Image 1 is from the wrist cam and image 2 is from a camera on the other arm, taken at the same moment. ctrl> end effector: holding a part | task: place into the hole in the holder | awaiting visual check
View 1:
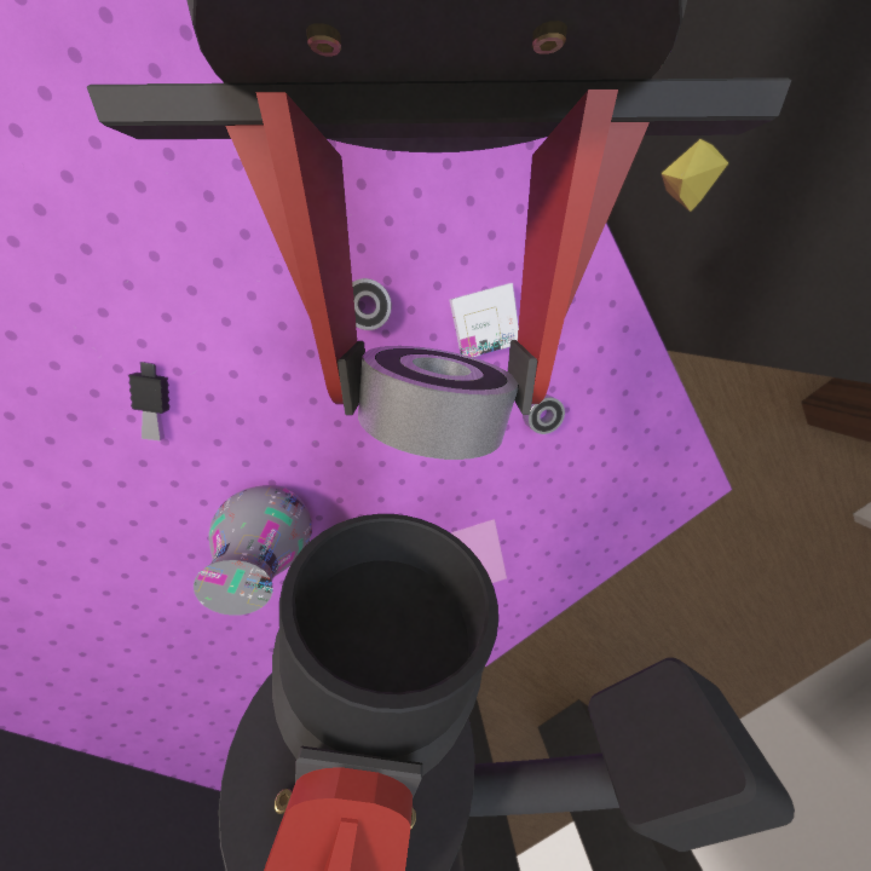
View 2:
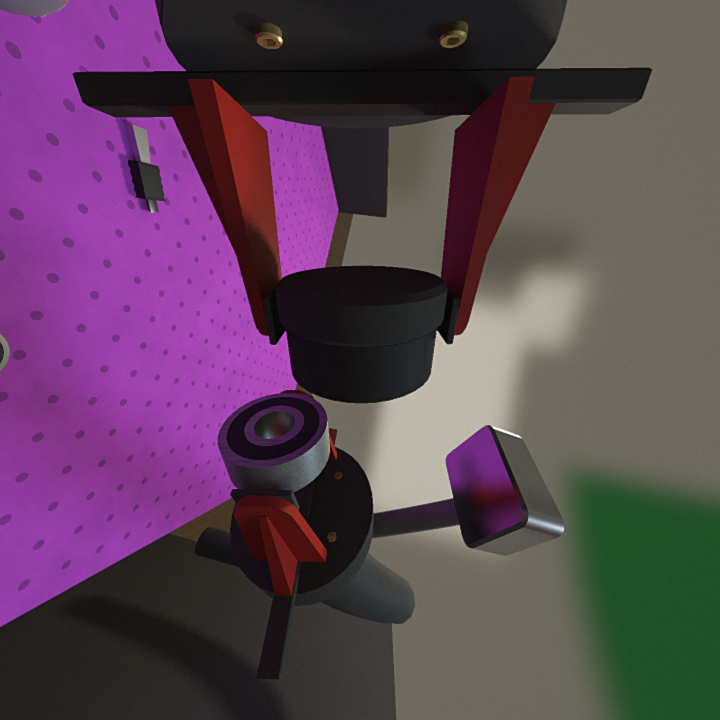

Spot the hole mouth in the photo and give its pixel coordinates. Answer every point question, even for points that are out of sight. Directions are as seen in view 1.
(396, 584)

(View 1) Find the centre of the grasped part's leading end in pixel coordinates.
(431, 421)

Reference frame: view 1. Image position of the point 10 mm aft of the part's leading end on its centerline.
(437, 390)

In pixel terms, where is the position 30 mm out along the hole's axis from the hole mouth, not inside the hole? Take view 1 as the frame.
(418, 483)

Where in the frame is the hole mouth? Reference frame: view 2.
(361, 363)

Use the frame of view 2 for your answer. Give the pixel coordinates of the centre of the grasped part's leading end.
(274, 424)

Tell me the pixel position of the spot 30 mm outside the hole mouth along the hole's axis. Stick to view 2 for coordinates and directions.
(361, 425)

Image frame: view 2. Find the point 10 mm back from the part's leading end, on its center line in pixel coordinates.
(278, 441)

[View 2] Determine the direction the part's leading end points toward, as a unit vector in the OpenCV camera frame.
[-0.01, -0.87, -0.49]

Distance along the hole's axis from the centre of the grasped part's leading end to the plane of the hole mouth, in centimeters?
2.8 cm

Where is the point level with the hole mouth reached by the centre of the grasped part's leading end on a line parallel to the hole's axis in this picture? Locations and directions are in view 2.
(263, 365)

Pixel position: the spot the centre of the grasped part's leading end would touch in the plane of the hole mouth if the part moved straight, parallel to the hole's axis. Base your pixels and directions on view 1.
(415, 494)

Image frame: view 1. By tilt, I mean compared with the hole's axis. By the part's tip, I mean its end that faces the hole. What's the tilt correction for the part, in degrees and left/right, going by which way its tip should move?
2° left

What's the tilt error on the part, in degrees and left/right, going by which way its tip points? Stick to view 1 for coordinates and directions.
2° right

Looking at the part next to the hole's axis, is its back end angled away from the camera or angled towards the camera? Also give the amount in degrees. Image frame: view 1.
0°

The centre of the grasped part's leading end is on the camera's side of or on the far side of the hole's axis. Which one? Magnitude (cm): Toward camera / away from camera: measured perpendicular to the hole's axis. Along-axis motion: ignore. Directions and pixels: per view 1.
3.6 cm to the far side

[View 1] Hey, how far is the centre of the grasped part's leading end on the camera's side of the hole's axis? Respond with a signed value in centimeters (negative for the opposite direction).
-3.6

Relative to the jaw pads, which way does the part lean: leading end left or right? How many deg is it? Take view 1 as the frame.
10° left

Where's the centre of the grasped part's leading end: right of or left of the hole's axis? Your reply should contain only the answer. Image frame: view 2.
left

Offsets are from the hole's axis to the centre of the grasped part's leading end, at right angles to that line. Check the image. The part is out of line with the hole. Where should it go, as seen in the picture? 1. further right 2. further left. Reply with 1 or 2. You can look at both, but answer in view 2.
1
